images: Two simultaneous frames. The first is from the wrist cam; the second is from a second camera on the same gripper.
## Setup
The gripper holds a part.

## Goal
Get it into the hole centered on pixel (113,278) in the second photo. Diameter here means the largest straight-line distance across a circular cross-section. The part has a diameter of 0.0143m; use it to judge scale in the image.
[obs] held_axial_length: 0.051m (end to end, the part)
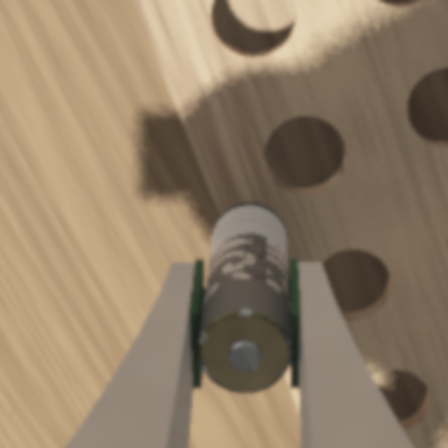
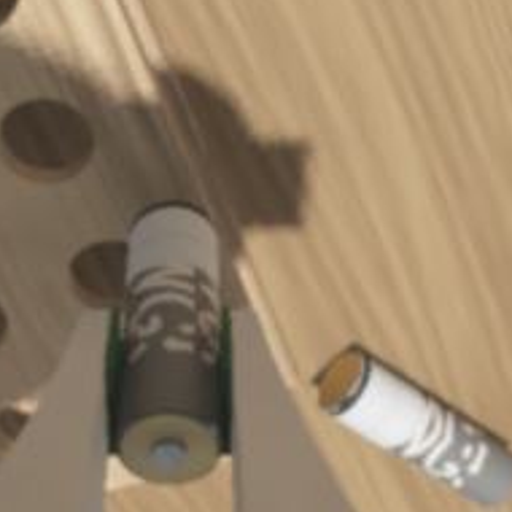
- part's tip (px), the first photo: (249, 236)
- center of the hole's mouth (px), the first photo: (305, 155)
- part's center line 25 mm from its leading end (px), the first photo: (247, 287)
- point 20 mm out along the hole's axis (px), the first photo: (309, 187)
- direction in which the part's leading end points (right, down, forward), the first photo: [0.00, -0.41, 0.91]
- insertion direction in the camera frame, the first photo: [0.00, -0.41, 0.91]
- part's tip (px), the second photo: (173, 235)
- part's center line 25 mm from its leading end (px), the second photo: (171, 331)
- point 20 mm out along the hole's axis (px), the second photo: (106, 350)
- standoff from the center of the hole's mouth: 7.3 mm
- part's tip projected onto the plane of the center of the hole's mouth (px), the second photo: (174, 211)
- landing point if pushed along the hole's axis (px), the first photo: (250, 223)
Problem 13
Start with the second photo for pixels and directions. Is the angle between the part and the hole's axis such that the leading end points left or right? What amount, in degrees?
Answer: 0.0°
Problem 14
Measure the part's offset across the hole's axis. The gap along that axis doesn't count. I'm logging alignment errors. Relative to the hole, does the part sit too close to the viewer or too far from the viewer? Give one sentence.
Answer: It sits too close to the viewer.
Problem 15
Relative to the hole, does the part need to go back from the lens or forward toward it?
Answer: Back from the lens, 14.9 mm.
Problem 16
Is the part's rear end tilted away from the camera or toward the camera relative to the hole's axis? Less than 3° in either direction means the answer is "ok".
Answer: ok
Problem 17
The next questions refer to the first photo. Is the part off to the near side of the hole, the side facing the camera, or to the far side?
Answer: far
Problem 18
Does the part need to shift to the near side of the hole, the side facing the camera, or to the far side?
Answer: near
